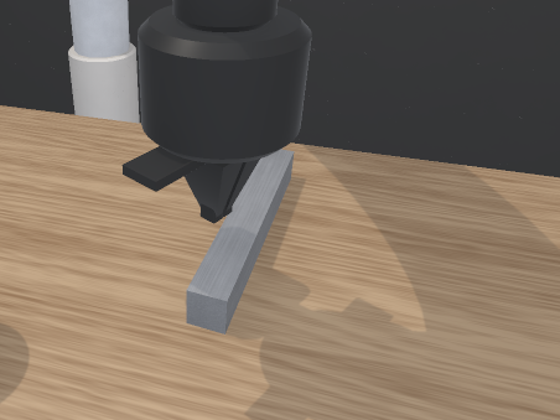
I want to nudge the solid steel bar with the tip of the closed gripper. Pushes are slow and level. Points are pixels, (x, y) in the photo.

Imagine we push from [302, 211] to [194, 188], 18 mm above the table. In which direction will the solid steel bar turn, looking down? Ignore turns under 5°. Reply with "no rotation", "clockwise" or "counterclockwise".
counterclockwise

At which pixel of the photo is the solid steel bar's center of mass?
[248, 224]

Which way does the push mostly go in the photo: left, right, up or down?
left
